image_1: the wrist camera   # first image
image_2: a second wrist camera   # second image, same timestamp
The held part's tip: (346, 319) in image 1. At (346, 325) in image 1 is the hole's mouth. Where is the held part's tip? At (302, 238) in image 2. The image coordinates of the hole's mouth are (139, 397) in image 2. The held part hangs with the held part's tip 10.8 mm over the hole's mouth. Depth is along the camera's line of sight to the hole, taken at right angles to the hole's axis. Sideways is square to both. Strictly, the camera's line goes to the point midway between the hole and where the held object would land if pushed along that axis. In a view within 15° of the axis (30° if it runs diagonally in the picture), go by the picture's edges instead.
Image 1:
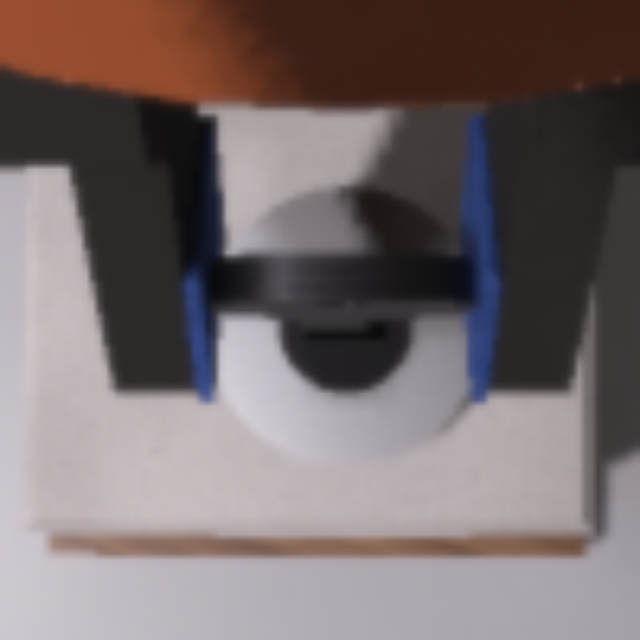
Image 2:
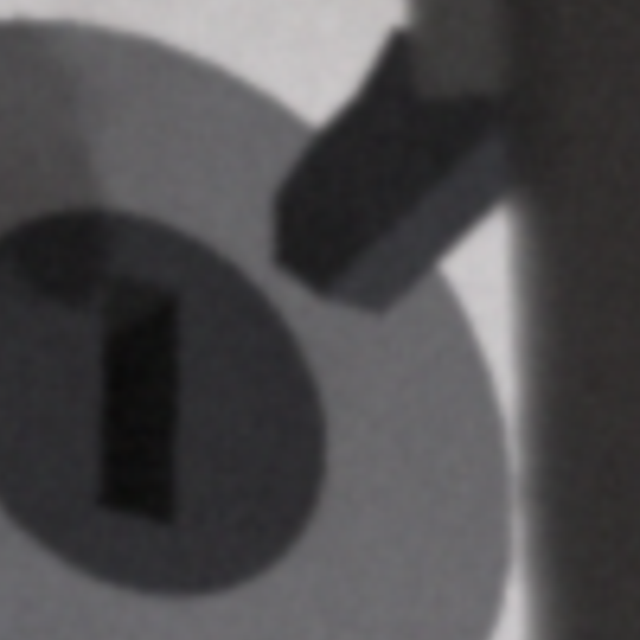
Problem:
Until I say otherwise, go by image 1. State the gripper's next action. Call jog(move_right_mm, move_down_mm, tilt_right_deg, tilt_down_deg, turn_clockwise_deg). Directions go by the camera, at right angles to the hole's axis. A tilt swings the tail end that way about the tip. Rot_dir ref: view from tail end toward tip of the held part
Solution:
jog(0.0, 0.0, 1, 0, 0)
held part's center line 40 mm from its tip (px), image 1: (341, 281)
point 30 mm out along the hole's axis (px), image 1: (346, 304)
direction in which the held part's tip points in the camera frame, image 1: [0.01, 0.11, 0.99]
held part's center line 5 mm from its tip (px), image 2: (382, 161)
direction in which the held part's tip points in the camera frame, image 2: [-0.57, 0.57, 0.59]
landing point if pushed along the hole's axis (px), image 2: (140, 397)
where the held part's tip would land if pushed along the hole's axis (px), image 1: (346, 325)
